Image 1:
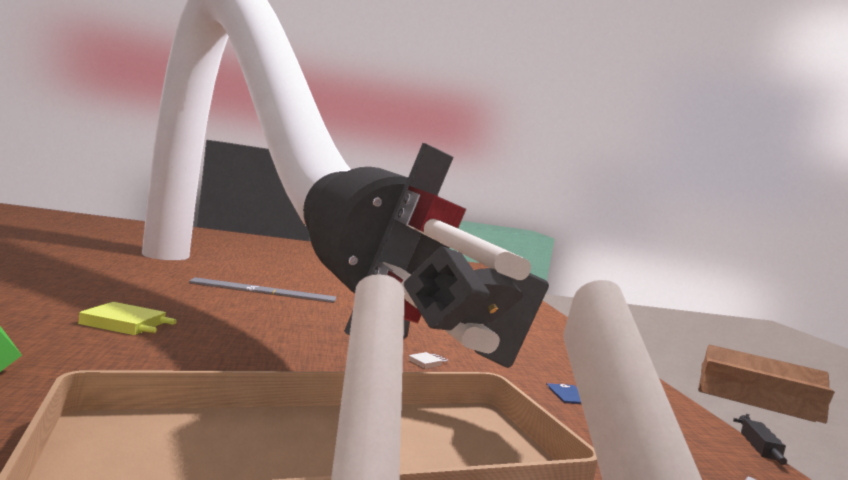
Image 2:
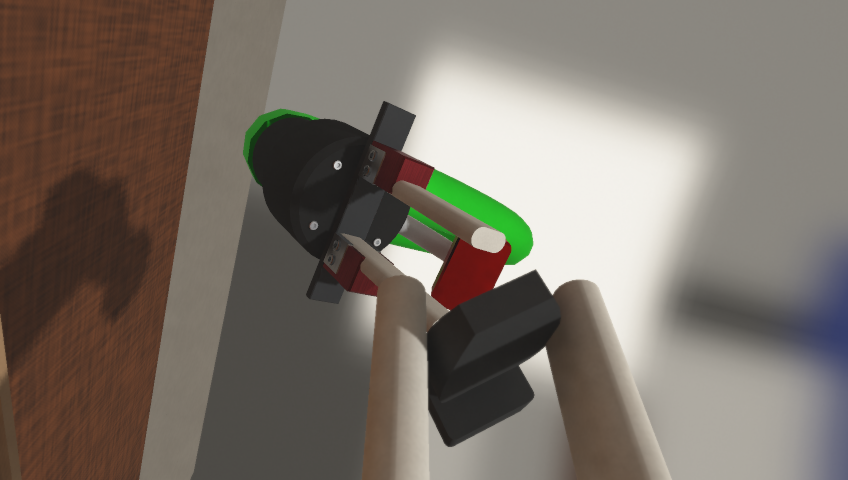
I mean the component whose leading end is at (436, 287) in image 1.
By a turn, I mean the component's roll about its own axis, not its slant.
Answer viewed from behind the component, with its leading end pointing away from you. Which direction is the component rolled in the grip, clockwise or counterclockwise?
Counterclockwise
